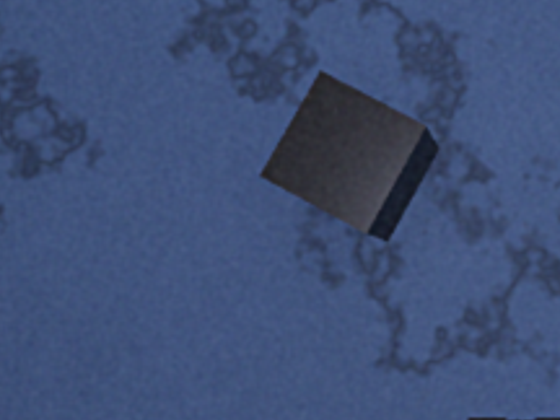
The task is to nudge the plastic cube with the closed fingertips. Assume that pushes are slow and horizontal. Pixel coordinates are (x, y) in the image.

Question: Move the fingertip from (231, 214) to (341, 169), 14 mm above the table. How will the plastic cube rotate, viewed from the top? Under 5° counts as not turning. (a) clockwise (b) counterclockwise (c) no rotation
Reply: a
